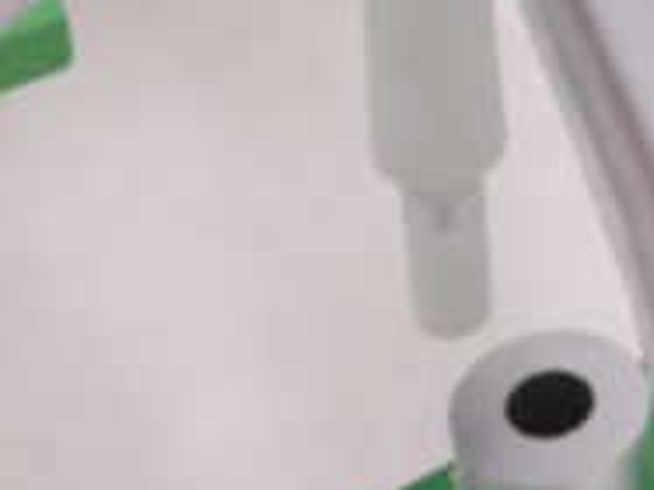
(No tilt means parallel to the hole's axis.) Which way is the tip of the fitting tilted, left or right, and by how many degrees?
Left, 2 degrees

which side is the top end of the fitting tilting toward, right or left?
right

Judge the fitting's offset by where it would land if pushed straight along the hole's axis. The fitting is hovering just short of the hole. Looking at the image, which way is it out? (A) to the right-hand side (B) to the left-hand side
B

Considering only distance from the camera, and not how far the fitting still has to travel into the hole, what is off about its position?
It is too far from the camera

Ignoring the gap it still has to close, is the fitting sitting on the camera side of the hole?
No

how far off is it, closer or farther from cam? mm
farther, 3.5 mm
